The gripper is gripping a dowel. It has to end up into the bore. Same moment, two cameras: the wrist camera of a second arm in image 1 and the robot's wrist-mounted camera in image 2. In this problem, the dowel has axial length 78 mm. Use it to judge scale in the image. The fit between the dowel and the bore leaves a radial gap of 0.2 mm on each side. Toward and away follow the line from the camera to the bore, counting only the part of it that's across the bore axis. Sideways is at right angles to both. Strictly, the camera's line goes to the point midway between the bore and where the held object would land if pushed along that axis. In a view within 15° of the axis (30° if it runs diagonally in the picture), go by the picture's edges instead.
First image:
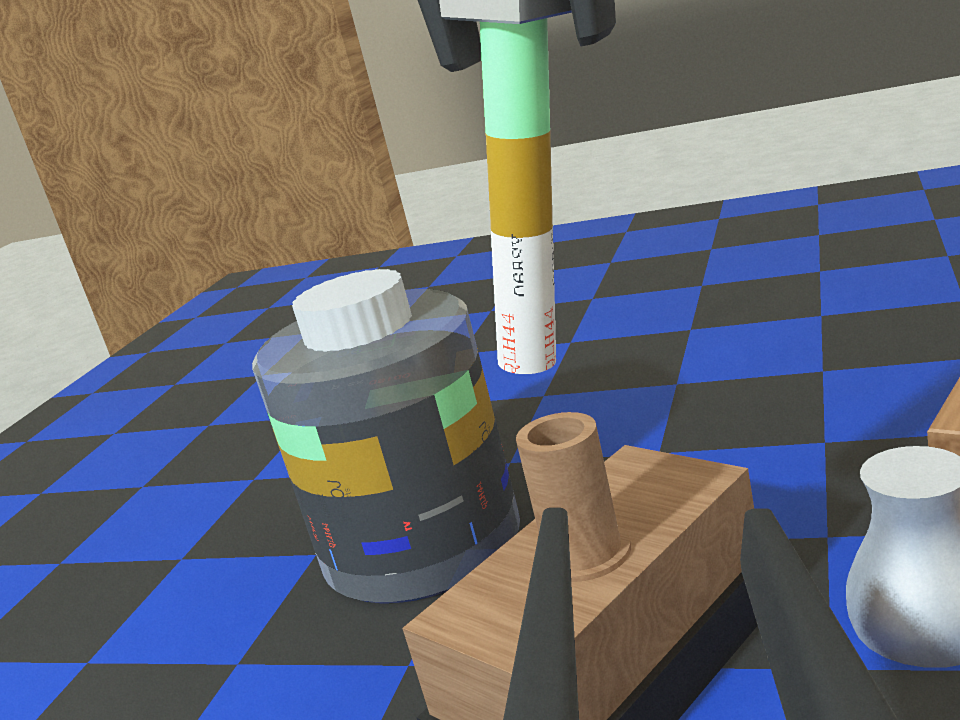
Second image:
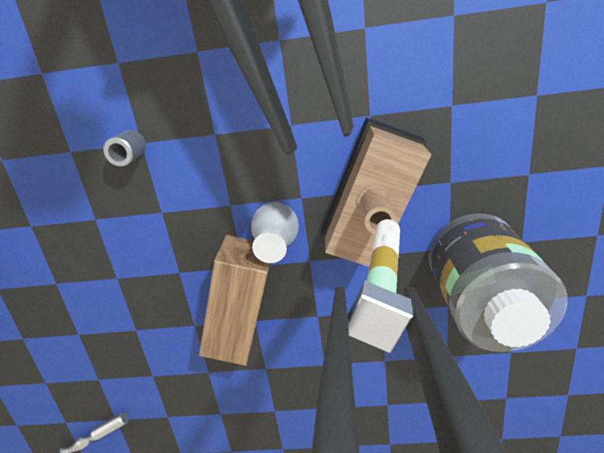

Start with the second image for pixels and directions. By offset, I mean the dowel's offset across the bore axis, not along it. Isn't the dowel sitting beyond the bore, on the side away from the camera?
No
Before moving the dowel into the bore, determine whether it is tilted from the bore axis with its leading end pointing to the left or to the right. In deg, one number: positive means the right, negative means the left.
+10
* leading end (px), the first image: (527, 361)
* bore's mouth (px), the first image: (555, 431)
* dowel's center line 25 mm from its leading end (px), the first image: (522, 244)
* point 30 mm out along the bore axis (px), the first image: (525, 300)
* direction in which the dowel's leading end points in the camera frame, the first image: [0.06, 0.90, 0.43]
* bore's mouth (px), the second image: (380, 221)
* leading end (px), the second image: (387, 230)
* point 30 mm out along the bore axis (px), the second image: (388, 246)
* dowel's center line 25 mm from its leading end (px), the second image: (385, 253)
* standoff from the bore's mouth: 18.0 mm
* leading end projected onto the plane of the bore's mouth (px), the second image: (383, 216)
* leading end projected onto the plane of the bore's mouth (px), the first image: (545, 438)
